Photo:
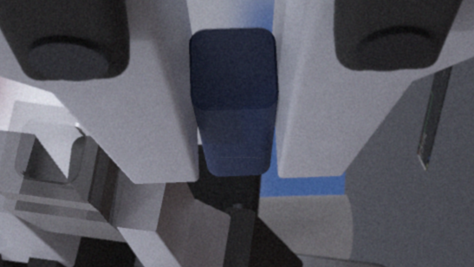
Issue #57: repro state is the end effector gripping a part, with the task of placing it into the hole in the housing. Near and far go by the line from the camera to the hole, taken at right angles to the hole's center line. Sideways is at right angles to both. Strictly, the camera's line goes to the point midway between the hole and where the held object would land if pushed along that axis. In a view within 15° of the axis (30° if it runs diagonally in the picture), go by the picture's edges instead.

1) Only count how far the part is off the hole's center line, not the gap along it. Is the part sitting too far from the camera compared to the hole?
No
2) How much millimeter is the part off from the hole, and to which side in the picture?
25.9 mm to the right
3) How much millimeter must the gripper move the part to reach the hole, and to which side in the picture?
25.9 mm to the left
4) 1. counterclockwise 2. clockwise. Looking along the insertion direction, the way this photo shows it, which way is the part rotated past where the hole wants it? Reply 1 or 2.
1
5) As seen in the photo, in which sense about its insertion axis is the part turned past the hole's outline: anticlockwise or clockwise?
anticlockwise
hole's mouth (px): [51, 150]
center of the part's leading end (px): [238, 145]
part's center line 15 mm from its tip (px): [235, 106]
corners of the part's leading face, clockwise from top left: [205, 117], [268, 115], [271, 175], [207, 177]
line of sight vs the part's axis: 18.8 deg
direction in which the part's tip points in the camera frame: [-0.03, 0.18, 0.98]
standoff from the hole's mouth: 13.0 mm
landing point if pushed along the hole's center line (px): [239, 170]
